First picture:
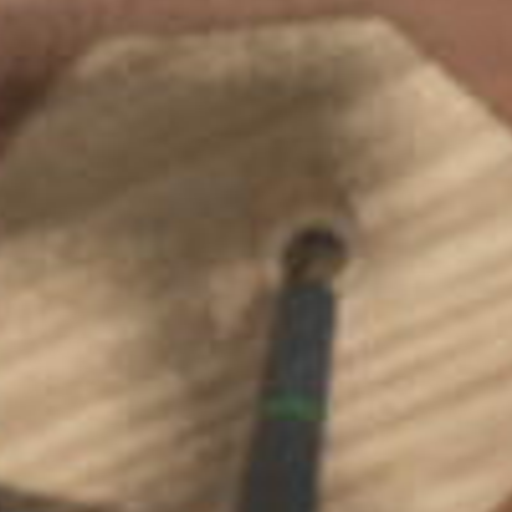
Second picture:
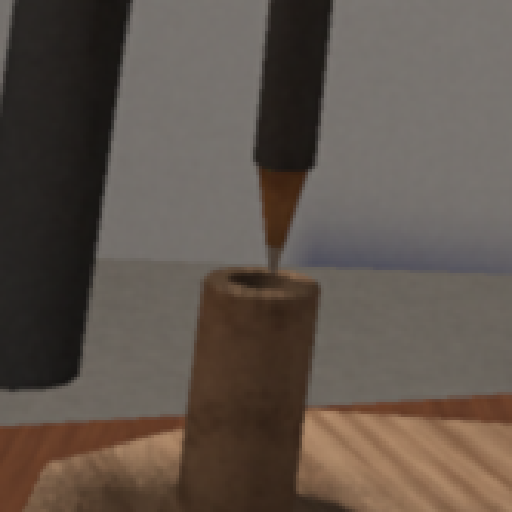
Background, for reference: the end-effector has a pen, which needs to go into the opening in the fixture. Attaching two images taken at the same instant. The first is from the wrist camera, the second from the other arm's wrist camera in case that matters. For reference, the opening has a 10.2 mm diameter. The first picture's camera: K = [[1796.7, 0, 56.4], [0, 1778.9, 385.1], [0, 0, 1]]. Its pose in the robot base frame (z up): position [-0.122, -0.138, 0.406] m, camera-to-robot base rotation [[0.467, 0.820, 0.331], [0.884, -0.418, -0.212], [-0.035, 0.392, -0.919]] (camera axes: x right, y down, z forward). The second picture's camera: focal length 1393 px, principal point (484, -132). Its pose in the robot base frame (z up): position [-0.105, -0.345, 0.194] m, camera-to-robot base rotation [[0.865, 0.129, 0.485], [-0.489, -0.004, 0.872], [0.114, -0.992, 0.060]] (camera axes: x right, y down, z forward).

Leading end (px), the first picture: (313, 268)
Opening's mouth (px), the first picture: (313, 257)
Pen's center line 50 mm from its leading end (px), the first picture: (293, 393)
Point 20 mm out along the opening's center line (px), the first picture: (327, 302)
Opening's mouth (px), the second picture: (262, 280)
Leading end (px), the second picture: (272, 271)
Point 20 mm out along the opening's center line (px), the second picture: (279, 142)
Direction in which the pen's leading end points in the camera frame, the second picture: [-0.12, 0.99, 0.08]
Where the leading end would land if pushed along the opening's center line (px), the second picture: (271, 281)
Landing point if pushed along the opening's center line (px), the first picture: (312, 265)

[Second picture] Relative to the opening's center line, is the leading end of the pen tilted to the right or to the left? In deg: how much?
Right, 1 degree

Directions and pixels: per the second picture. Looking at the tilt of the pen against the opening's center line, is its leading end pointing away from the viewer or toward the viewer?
Away

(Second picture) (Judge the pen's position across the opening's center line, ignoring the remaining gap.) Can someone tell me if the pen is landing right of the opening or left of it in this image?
It's landing right of it.

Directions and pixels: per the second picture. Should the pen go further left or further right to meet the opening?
left

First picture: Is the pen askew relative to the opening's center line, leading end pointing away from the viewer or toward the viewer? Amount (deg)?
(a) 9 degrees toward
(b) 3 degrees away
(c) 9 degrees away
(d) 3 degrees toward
b
